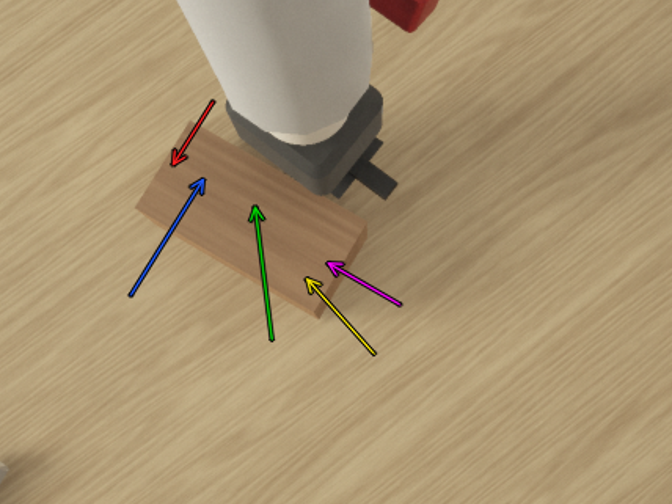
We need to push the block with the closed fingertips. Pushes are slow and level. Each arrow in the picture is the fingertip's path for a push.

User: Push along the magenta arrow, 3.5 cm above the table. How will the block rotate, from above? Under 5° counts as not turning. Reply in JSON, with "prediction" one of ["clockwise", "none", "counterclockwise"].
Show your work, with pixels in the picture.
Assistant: The push goes from (399, 304) to (328, 263).
In the picture, it goes mostly left.
The center of mass is at (256, 223). Projected to the push's height, it's at (253, 219).
The push's line passes through the center of mass.
Pushing left, through the center of mass, slides it with almost no turn.
Answer: {"prediction": "none"}
